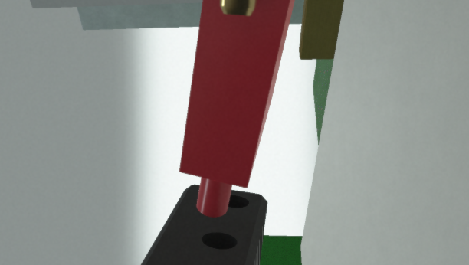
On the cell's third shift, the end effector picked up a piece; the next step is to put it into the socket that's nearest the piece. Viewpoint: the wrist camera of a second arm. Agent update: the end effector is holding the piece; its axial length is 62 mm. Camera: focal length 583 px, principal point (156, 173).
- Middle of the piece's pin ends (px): (221, 181)
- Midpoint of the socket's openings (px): (227, 219)
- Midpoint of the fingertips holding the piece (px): (254, 1)
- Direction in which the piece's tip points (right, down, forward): [-0.09, 0.81, 0.58]
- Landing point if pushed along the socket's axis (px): (217, 217)
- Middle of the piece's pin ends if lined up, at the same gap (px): (231, 182)
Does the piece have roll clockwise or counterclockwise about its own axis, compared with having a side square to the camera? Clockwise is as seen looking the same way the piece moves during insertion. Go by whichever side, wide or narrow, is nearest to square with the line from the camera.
Clockwise
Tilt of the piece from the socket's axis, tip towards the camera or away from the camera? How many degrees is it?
13.1 deg away
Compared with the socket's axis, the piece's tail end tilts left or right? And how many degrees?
4.4 deg right
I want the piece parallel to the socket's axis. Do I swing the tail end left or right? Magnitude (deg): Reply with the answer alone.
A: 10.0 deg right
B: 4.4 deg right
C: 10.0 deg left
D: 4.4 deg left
D
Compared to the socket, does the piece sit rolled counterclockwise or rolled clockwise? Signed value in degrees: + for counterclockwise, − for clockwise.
0.0
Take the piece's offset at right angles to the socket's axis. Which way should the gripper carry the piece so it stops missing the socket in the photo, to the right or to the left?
It should carry it to the right.
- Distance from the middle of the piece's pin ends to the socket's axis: 0.25 cm
